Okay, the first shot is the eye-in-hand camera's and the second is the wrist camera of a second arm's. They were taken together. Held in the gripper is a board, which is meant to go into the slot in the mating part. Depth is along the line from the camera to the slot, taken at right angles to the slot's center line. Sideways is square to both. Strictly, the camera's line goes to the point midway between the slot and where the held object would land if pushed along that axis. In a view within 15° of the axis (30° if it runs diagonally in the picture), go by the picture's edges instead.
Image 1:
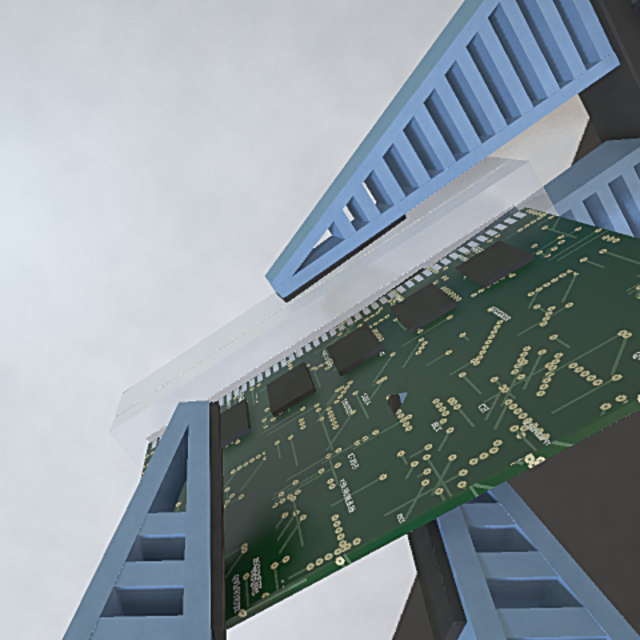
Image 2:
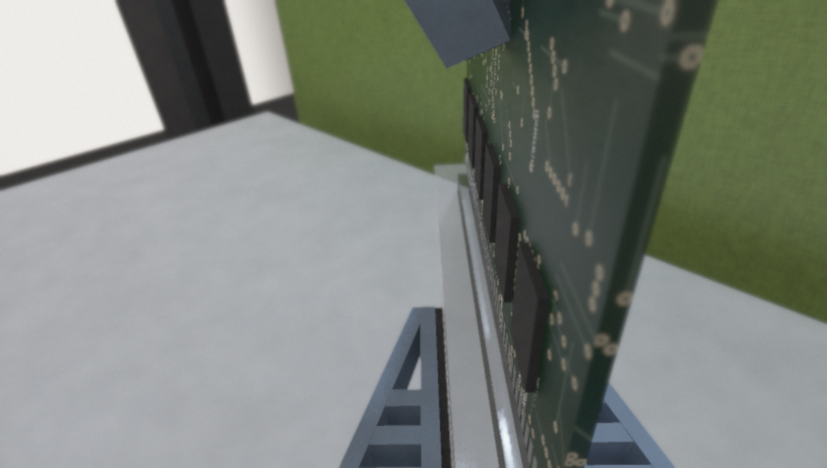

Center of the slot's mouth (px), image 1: [321, 335]
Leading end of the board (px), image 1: [325, 336]
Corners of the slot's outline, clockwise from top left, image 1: [148, 436], [511, 207], [518, 219], [157, 446]
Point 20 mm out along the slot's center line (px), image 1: [339, 369]
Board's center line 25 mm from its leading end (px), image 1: [348, 383]
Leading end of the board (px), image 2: [490, 263]
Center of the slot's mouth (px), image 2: [483, 280]
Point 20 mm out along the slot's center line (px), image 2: [488, 184]
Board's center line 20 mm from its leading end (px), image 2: [497, 160]
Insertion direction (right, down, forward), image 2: [0.05, 0.84, 0.55]
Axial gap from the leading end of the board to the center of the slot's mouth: 0.0043 m
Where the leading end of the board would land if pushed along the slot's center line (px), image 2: [489, 281]
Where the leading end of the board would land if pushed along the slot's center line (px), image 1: [321, 330]

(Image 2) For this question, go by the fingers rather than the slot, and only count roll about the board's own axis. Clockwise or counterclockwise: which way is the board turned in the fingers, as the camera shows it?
counterclockwise

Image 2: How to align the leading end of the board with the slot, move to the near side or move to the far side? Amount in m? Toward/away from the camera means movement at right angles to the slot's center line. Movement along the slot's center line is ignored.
Far side, 0.0004 m

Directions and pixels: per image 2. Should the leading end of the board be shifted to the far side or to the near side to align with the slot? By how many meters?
Far side, 0.0004 m

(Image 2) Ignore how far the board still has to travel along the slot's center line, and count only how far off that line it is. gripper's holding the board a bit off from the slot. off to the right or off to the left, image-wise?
to the right

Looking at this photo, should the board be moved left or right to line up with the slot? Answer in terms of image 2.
It should be moved left.

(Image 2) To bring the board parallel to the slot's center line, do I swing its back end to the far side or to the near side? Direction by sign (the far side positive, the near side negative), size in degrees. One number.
0
